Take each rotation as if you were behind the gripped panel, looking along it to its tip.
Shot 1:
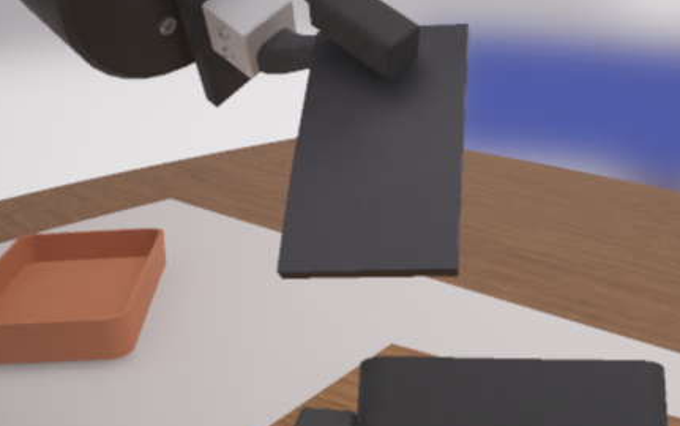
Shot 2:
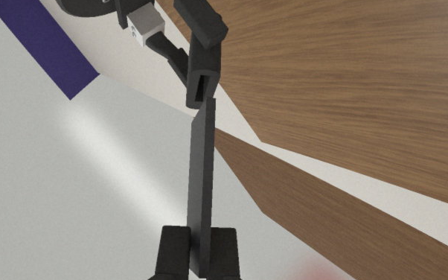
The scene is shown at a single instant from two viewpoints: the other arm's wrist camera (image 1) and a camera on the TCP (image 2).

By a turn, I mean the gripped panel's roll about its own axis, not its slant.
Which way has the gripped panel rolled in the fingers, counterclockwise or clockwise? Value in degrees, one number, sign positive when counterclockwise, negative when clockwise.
-10
